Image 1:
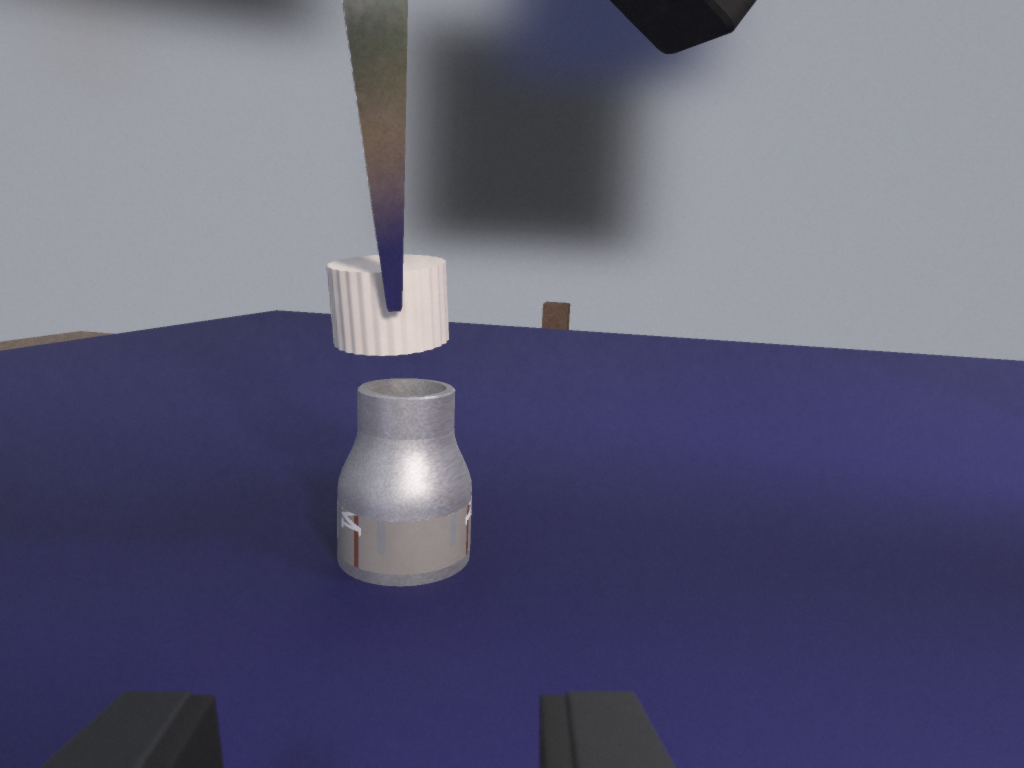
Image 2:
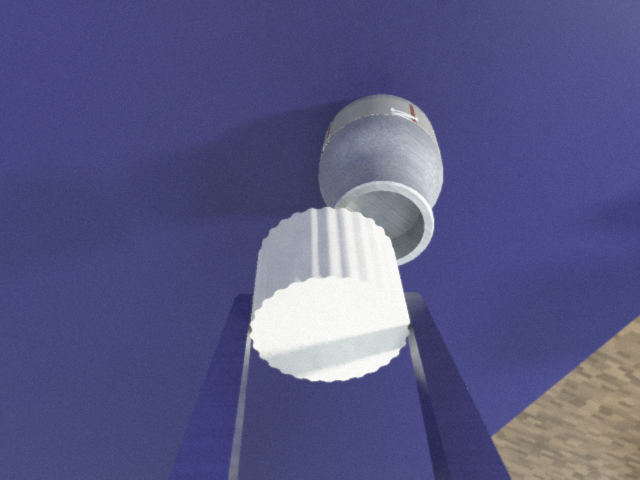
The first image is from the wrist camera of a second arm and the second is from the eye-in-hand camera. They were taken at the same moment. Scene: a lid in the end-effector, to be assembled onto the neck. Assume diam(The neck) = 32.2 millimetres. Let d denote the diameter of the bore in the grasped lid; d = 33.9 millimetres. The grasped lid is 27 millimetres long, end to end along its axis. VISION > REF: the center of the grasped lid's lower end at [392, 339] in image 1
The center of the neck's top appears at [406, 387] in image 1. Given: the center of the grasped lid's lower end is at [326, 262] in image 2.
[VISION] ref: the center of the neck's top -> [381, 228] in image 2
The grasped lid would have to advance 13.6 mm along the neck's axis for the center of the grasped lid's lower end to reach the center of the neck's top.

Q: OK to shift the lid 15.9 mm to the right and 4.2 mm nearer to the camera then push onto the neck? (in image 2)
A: Not yet. Tilt the lid's tail end 6.7 degrees to the left and 4.6 degrees nearer to the camera, pivoting on its leading end. Then make that move, and slide it straight on.
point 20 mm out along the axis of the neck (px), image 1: [407, 327]
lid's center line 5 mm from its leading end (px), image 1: [391, 326]
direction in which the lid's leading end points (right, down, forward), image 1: [0.01, 0.95, 0.32]
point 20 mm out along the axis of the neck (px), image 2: [382, 267]
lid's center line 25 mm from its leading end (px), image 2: [329, 328]
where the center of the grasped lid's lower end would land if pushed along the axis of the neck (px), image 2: [329, 236]
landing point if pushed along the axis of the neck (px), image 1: [391, 378]
